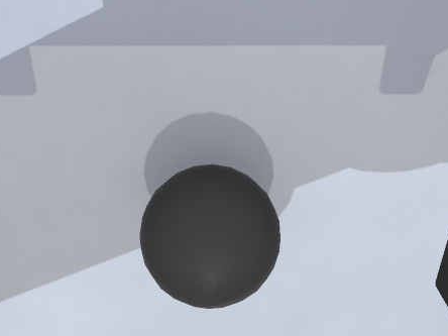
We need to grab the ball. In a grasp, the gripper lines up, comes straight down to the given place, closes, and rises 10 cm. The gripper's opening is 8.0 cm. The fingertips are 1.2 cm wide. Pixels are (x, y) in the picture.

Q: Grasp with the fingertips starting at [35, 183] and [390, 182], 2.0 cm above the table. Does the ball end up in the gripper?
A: No
